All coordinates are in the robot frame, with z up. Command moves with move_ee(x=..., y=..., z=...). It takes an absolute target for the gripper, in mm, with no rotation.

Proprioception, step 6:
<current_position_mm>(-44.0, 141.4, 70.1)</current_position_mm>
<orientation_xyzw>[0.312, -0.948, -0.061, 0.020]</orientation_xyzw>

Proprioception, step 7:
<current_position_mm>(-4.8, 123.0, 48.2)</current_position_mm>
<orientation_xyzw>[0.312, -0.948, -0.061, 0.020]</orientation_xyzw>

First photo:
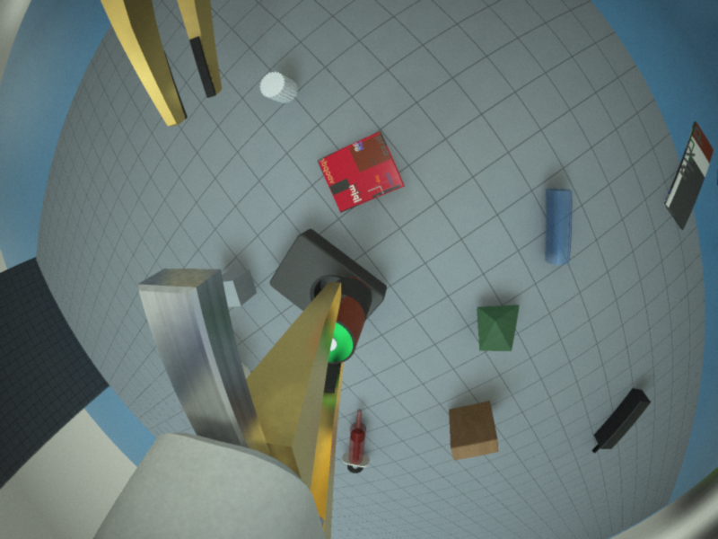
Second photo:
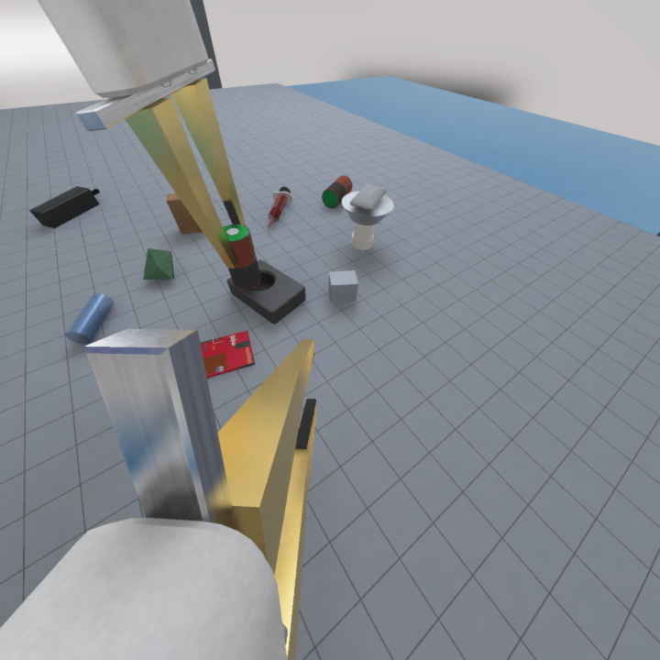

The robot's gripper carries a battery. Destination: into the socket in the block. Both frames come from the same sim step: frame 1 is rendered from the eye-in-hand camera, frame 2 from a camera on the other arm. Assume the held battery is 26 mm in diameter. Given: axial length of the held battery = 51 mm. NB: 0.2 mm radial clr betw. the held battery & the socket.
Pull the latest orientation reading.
[0.312, -0.948, -0.061, 0.020]
